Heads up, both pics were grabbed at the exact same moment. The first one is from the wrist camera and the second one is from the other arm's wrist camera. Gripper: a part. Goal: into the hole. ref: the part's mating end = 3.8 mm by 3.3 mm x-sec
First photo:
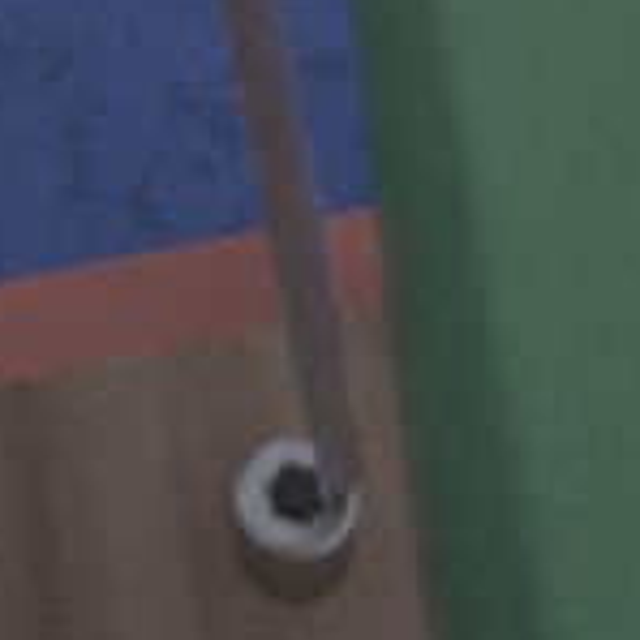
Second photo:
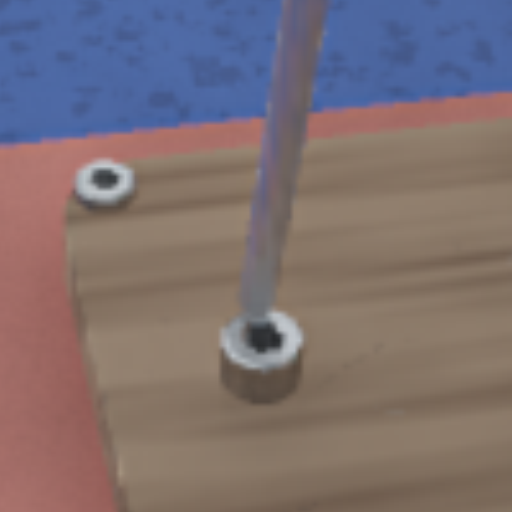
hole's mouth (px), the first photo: (296, 492)
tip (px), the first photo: (341, 468)
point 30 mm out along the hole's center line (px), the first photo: (305, 185)
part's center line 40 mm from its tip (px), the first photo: (262, 68)
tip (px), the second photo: (255, 304)
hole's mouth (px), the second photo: (263, 336)
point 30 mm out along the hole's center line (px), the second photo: (285, 99)
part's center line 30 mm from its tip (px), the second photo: (289, 100)
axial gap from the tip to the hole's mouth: 0.1 cm
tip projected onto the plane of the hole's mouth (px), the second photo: (254, 313)
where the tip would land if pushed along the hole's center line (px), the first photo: (340, 480)
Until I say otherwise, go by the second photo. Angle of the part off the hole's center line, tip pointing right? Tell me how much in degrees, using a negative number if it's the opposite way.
-3
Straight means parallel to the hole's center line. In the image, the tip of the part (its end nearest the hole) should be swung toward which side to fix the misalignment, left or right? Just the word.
right
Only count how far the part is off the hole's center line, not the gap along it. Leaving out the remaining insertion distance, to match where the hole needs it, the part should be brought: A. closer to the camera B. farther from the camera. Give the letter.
A
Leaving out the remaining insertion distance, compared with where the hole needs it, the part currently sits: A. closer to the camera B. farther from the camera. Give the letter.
B
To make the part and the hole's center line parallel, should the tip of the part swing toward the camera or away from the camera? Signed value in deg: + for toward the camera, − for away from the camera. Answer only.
8
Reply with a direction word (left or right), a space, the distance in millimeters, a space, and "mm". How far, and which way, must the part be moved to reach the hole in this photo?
right 1 mm
